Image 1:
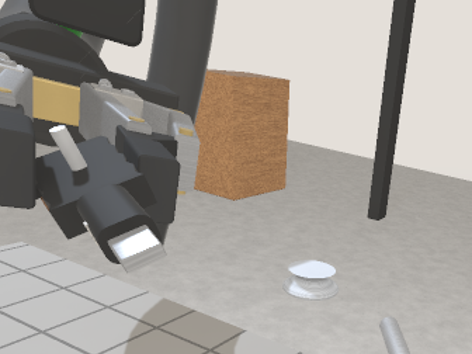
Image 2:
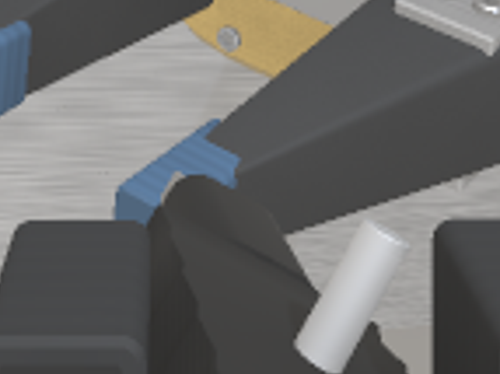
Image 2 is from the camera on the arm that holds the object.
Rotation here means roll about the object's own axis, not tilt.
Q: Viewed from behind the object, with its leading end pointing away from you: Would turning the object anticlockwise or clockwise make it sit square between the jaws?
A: anticlockwise
